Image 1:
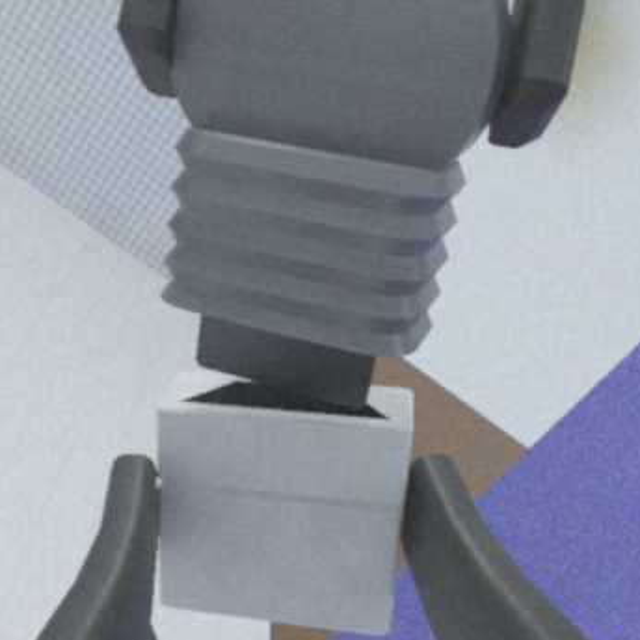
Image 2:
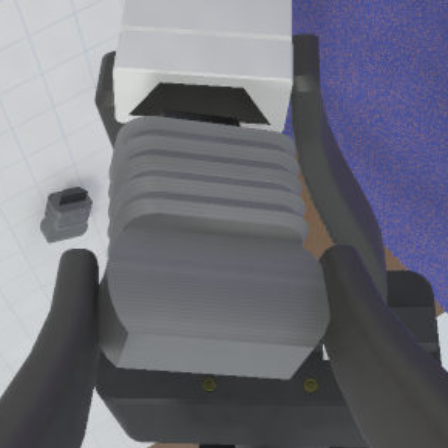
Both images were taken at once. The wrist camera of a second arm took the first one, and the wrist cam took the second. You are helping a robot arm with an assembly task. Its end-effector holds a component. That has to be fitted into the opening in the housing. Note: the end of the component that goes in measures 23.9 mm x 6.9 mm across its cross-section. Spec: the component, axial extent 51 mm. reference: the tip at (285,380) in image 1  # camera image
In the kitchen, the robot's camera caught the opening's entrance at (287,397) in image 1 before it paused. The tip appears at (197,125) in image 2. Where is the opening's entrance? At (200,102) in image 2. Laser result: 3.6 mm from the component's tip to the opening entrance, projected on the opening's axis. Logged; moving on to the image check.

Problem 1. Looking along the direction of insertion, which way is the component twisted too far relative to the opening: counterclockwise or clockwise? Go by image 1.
clockwise

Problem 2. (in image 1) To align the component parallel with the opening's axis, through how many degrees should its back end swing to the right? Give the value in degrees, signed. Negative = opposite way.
-6

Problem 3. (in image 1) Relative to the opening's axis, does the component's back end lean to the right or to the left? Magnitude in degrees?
6° right

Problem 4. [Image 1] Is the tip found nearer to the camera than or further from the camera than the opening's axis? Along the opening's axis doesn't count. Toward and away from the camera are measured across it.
Nearer

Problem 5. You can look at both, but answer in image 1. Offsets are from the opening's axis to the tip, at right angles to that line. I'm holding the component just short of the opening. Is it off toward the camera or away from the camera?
It's off toward the camera.

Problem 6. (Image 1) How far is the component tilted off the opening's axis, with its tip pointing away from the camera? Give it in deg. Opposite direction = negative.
0
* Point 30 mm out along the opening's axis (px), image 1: (298,175)
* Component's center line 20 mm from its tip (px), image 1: (310,233)
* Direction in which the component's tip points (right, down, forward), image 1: [-0.12, 0.89, 0.44]
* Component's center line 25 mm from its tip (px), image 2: (204,228)
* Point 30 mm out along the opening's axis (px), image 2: (190,225)
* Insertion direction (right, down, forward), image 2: [0.09, -0.82, 0.56]
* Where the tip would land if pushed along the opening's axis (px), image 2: (199,112)
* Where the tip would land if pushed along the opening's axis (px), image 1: (284,404)
